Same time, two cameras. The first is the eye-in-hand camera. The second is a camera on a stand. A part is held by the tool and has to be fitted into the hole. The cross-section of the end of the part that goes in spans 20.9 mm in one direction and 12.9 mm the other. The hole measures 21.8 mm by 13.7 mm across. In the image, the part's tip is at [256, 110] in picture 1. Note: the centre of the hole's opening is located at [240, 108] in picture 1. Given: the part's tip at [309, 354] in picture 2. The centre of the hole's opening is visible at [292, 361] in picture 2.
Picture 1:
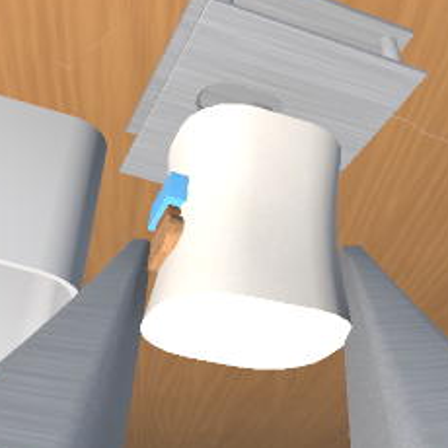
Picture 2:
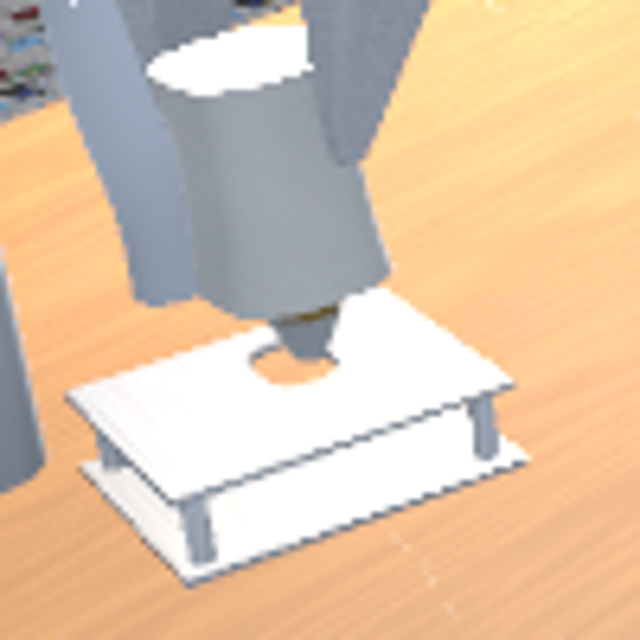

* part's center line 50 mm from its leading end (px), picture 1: [248, 289]
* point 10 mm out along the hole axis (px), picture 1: [240, 138]
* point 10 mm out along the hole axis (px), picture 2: [283, 314]
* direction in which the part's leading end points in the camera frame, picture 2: [0.17, 0.94, 0.30]
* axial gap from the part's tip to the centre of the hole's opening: 1.7 mm
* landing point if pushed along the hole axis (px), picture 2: [310, 363]
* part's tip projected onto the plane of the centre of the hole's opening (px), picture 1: [256, 105]
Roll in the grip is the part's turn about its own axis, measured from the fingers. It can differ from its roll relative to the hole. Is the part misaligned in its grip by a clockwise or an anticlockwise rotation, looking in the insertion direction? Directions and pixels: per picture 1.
Clockwise
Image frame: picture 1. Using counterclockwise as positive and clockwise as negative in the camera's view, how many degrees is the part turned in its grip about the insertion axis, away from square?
-20°
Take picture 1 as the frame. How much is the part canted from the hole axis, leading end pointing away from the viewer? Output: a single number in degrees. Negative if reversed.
1
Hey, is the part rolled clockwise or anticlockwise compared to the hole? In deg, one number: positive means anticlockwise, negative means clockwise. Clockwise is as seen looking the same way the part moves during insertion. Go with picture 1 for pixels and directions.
3
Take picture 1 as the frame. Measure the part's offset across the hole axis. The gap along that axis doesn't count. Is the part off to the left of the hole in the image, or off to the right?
It's off to the right.
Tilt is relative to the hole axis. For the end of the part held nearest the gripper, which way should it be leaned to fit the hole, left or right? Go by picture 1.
right
